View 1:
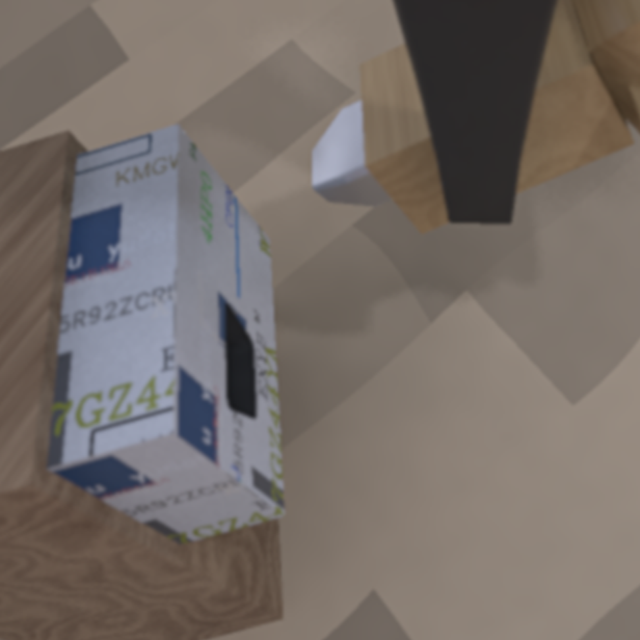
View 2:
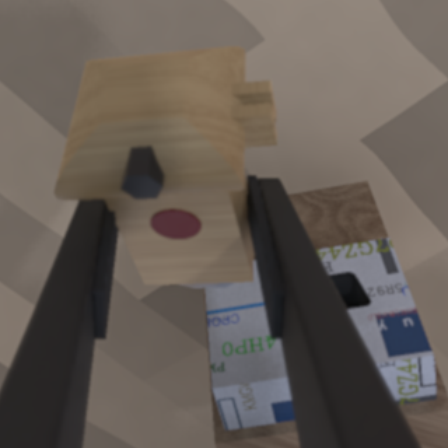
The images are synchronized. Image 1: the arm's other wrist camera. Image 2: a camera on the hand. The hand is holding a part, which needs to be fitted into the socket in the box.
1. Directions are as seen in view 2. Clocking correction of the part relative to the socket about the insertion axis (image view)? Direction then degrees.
CCW 9 deg
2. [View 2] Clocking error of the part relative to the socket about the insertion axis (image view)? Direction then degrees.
CW 9 deg
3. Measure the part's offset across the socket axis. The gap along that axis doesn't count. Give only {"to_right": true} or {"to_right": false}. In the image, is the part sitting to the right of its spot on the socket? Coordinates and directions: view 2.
{"to_right": false}
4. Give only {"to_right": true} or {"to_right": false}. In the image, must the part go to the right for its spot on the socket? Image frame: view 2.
{"to_right": true}
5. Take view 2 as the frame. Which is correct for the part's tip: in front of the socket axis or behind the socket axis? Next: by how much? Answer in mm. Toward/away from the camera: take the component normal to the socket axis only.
In front, 2.0 mm
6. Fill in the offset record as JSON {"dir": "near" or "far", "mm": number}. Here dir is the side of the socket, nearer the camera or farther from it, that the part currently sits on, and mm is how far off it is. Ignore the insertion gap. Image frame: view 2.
{"dir": "near", "mm": 2.0}
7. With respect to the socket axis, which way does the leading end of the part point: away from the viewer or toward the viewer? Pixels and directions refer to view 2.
Away
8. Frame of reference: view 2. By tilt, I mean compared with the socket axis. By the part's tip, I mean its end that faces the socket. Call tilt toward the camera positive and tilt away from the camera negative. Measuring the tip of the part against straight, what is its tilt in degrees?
-11°
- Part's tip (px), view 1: (321, 178)
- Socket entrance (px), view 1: (241, 366)
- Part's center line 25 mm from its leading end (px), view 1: (455, 118)
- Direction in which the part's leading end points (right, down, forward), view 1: [-0.90, 0.39, 0.21]
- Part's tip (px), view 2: (210, 276)
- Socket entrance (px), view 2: (331, 292)
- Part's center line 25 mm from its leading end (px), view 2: (190, 218)
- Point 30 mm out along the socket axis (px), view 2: (317, 206)
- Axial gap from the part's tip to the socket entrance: 16.4 mm
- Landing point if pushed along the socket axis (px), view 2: (223, 320)
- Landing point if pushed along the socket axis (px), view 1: (228, 206)
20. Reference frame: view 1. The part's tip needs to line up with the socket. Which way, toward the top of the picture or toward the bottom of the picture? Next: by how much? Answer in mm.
Down, 24.9 mm
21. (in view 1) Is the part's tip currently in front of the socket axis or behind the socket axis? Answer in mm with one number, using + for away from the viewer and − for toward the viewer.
13.7
